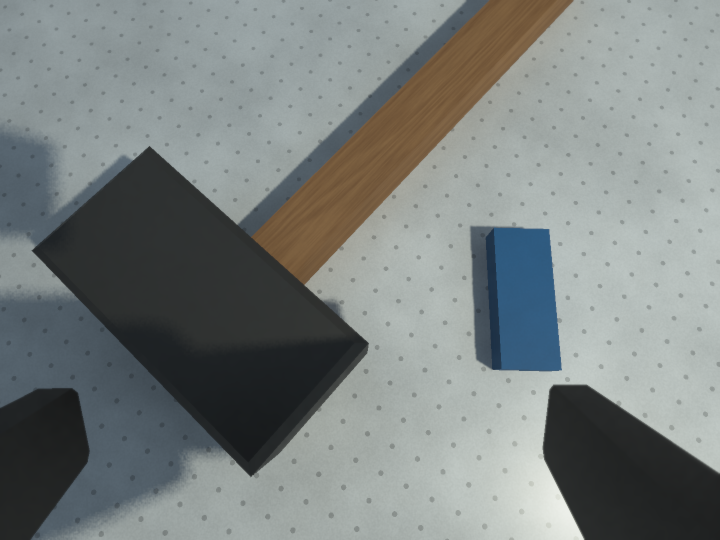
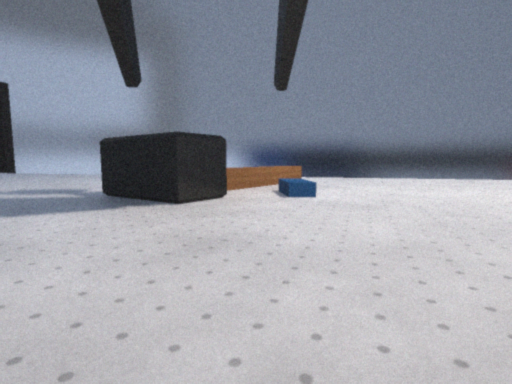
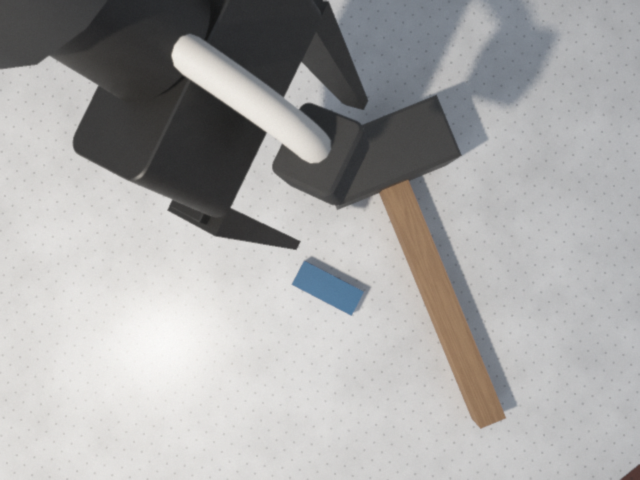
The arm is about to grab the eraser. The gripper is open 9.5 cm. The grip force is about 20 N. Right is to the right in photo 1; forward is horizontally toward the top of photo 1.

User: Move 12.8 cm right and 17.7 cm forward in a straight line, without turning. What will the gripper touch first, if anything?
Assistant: Nothing
